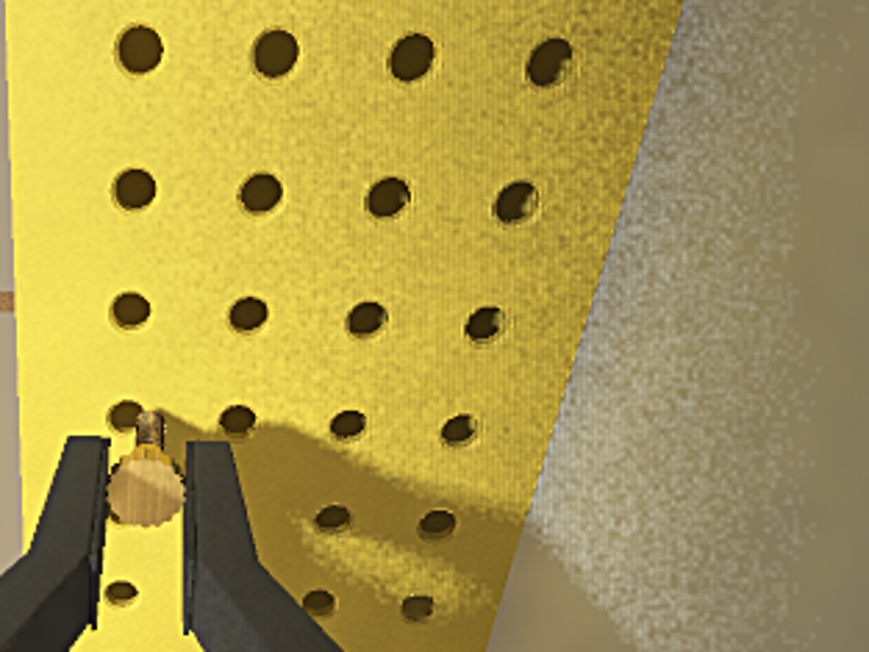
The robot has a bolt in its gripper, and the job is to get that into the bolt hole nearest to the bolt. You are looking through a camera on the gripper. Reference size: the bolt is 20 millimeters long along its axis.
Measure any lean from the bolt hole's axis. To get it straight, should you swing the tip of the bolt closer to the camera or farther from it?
closer
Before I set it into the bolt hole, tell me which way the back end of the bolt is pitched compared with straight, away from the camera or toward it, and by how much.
Toward the camera by 2°
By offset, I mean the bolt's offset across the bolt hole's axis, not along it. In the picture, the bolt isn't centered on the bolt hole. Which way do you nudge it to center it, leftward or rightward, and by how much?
Leftward, 3 mm
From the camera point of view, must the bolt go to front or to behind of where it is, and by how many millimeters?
To behind, 1 mm
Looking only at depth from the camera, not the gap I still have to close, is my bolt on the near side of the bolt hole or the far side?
It's on the near side.
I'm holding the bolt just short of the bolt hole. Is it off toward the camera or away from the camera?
It's off toward the camera.
